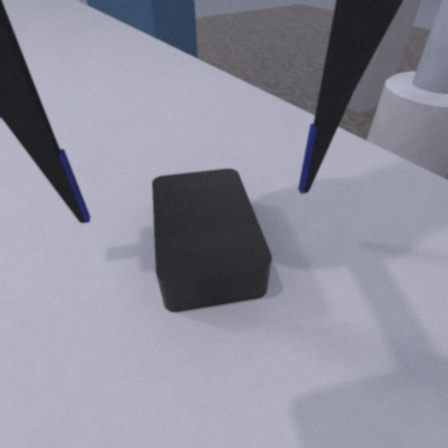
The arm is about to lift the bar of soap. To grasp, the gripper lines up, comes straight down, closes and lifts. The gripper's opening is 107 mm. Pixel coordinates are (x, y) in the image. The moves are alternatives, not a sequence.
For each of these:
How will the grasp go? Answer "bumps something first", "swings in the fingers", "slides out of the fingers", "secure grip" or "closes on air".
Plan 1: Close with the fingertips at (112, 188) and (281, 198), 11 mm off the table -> slides out of the fingers
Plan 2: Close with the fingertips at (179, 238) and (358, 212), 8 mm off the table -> bumps something first
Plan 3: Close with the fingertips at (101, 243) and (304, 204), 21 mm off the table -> secure grip
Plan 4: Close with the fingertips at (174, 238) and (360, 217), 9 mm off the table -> bumps something first
